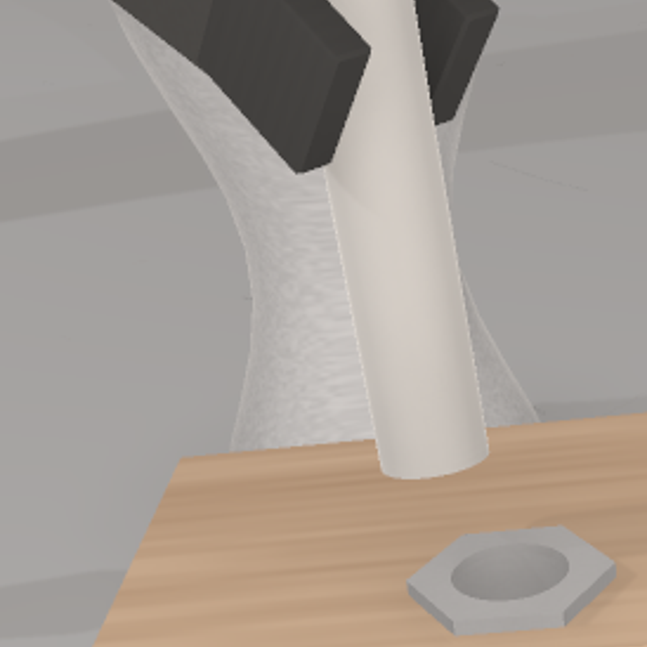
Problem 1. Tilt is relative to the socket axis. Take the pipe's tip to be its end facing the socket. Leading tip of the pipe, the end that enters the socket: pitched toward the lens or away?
Toward the lens

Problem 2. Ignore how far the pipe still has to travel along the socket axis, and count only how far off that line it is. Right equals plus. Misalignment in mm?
-7.4 mm

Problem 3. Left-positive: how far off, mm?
7.4 mm

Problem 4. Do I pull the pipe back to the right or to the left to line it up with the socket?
right

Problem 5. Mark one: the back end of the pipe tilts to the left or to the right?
left

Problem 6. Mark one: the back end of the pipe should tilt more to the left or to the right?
right

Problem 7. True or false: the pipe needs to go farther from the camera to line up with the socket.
False
